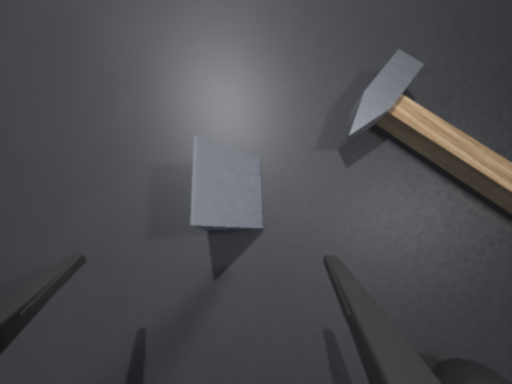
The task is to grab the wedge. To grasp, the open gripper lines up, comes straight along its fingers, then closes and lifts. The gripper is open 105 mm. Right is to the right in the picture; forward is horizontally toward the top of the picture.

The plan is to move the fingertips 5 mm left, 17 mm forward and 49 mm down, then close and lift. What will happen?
A finger catches its edge, and pushes it aside.

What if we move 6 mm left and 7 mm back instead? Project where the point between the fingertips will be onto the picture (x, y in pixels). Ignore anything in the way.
(190, 274)
